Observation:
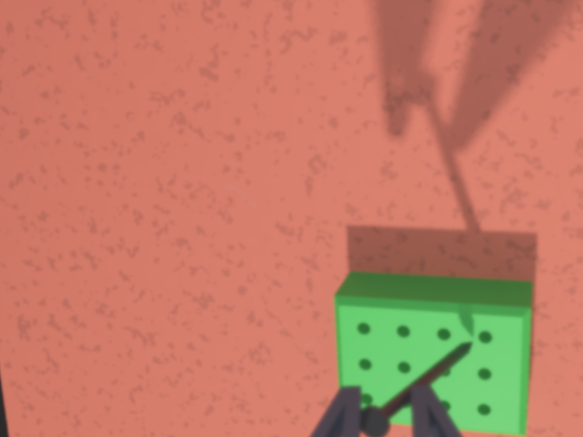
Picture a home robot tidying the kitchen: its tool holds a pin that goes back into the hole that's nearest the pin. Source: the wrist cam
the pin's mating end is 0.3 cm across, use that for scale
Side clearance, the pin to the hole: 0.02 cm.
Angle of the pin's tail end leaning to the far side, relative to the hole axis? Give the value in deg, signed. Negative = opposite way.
-2
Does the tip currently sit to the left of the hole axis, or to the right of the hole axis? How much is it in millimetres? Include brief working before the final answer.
Tip at (472,342), hole at (485,337)
Gap along the axis ≈ 1.1 mm
Pushed straight in, it lands at (472,340)
Its miss has a component of 11.7 px left
Scale that way ≈ 4.27 px/mm
Offset = 11.7 / 4.27 = 2.7 mm
So: left, 2.7 mm
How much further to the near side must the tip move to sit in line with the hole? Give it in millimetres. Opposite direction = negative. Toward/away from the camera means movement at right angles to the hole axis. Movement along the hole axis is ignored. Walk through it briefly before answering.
Tip at (472,342), hole at (485,337)
Gap along the axis ≈ 1.1 mm
Pushed straight in, it lands at (472,340)
Its miss has a component of 5.5 px to the far side
Scale that way ≈ 3.77 px/mm
Offset = 5.5 / 3.77 = 1.5 mm
So: 1.5
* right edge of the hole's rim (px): (492,338)
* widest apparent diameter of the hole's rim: 14 px
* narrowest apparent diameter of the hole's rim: 13 px
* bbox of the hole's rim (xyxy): [478, 330, 492, 343]
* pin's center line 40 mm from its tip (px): (387,411)
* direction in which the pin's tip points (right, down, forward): [0.50, -0.20, 0.84]
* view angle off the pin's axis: 32°
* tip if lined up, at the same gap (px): (484,339)
